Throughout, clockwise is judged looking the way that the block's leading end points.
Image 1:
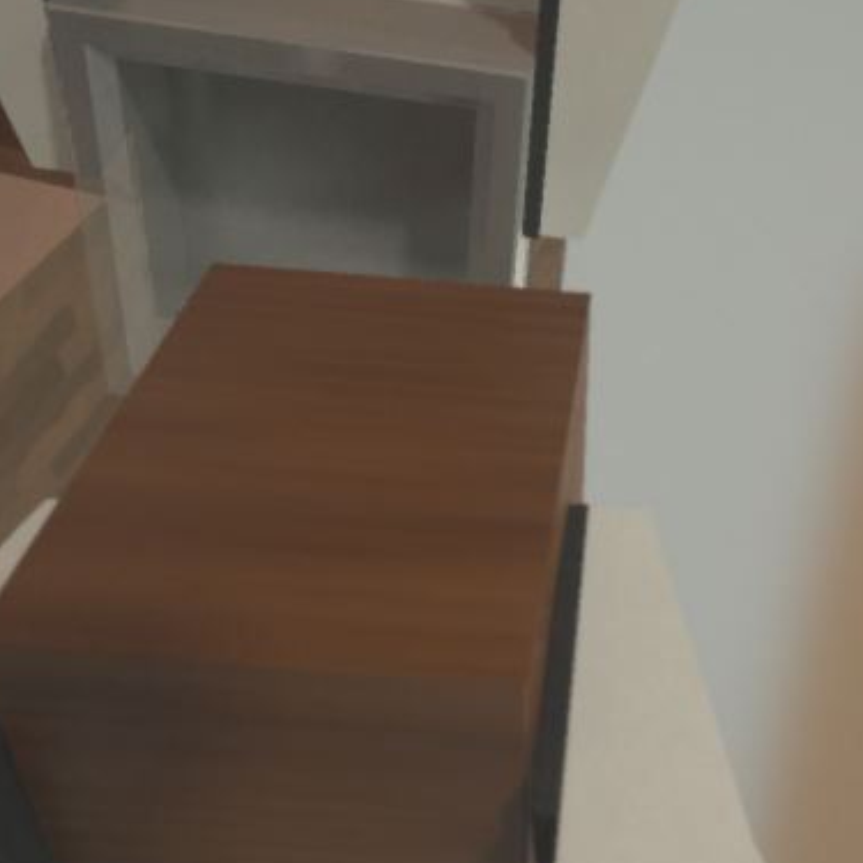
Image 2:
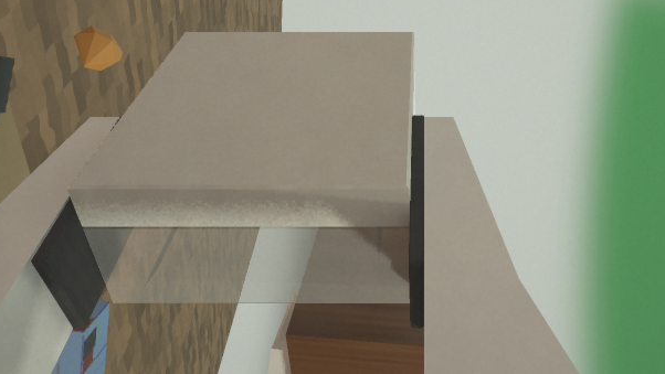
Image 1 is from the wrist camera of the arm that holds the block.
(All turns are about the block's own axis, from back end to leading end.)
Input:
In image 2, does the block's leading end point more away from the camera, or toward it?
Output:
toward
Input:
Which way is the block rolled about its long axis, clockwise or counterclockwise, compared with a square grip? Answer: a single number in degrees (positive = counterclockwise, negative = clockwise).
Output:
-3
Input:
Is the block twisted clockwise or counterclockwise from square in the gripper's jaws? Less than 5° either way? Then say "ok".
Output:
ok
